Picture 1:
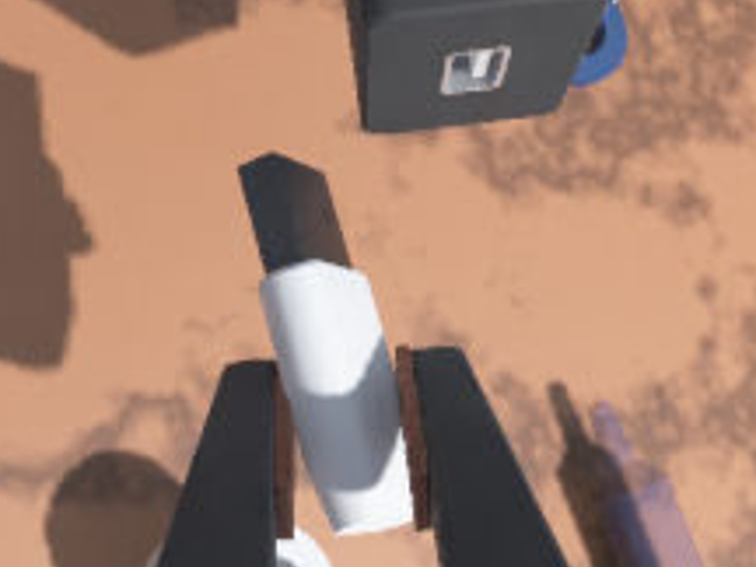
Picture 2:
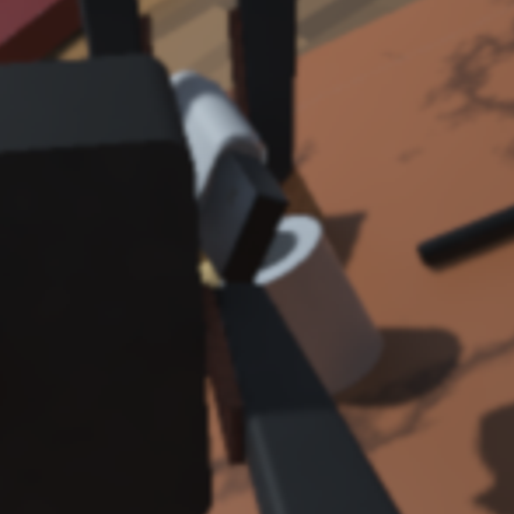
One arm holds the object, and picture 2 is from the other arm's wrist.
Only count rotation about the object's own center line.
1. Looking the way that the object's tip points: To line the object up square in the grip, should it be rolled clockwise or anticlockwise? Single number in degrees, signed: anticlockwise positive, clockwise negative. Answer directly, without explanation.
-25
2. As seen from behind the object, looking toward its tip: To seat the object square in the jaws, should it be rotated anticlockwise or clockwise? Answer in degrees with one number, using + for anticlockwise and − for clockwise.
-25
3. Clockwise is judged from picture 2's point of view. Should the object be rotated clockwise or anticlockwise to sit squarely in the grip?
anticlockwise
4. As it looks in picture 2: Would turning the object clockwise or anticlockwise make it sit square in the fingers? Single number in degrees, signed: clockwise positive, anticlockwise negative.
-25
